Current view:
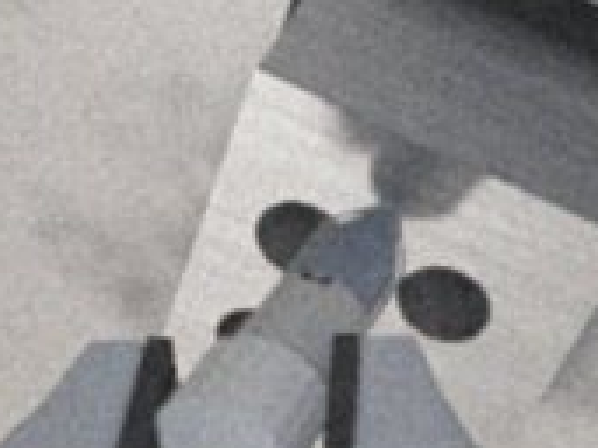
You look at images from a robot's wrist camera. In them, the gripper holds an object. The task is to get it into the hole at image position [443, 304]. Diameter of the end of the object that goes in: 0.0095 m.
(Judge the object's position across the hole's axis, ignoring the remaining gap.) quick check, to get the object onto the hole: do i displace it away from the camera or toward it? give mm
away from the camera, 9.3 mm
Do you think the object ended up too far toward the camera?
Yes
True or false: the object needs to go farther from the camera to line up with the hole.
True
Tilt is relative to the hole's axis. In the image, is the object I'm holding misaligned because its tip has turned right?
Yes
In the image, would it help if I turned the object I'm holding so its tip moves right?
No
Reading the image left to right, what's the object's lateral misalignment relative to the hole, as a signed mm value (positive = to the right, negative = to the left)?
-8.6 mm
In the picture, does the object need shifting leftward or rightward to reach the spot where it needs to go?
It needs shifting rightward.
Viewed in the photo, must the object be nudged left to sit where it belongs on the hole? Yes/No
No
